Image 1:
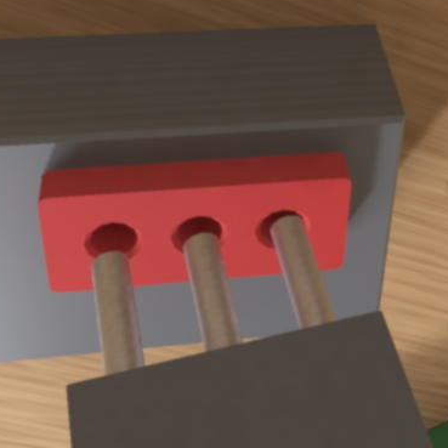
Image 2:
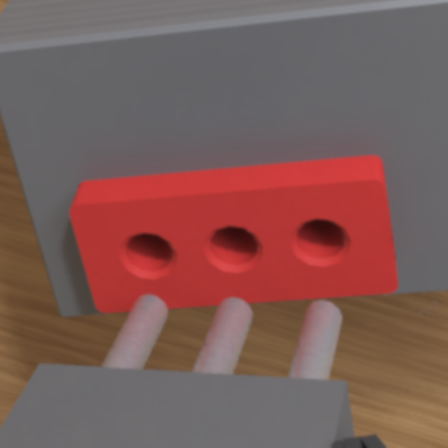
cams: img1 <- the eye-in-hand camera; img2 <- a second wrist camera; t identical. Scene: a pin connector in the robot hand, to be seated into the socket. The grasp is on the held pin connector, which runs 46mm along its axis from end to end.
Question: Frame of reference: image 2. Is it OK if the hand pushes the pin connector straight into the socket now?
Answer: Not yet. Tilt the pin connector's rear end 10 degrees right and 4 degrees to the far side, pivoting on its tip. Shift the pin connector 0.0013 m left and 0.0051 m to the near side. Then guide it straight in.

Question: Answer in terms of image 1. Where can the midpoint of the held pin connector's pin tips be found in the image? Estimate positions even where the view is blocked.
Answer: (201, 244)

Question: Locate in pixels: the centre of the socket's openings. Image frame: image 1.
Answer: (199, 236)

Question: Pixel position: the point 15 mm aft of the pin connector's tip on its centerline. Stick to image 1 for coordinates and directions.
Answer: (223, 345)

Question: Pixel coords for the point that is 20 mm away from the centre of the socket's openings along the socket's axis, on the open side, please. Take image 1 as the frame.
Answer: (204, 358)

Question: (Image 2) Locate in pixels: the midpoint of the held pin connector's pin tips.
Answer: (235, 312)

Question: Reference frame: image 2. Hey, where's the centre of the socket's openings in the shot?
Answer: (233, 249)

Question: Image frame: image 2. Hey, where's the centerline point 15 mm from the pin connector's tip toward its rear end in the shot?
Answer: (204, 393)

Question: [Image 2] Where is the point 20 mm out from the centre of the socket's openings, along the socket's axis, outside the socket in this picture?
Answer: (219, 363)

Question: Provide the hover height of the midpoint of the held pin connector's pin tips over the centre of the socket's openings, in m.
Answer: 0.0062

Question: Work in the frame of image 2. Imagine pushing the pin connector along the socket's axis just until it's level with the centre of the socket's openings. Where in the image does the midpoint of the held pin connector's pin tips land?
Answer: (239, 279)

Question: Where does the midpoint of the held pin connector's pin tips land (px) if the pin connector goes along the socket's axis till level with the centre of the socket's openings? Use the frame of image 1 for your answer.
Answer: (199, 209)
